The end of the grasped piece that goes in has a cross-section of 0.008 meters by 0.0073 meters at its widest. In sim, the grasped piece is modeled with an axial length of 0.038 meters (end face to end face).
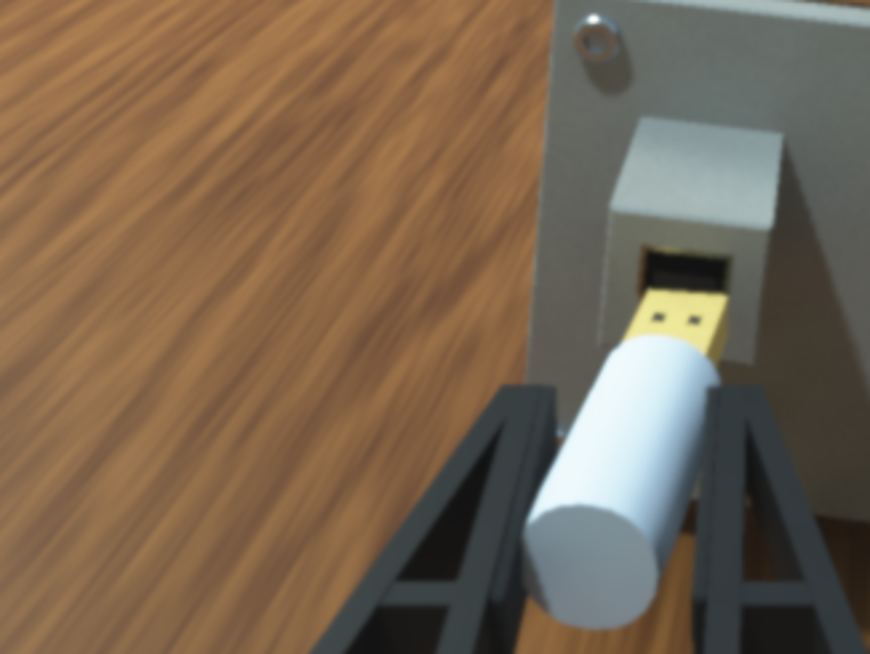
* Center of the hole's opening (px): (683, 288)
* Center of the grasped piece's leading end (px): (688, 325)
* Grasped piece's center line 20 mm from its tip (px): (642, 435)
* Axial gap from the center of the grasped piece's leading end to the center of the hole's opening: 5 mm
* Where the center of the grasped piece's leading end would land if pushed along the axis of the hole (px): (693, 301)
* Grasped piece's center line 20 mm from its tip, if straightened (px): (664, 446)
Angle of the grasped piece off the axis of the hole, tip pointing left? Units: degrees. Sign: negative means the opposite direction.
-6
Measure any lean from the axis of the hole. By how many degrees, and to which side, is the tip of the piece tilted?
6° to the right
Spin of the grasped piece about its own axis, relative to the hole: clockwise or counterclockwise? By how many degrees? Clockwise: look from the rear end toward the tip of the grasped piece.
6 degrees counterclockwise
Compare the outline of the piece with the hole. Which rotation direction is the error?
Counterclockwise
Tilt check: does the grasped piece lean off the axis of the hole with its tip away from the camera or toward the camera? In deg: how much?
1 degree away
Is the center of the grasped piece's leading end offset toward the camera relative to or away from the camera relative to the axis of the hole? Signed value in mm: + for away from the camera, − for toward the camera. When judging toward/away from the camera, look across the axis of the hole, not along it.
1
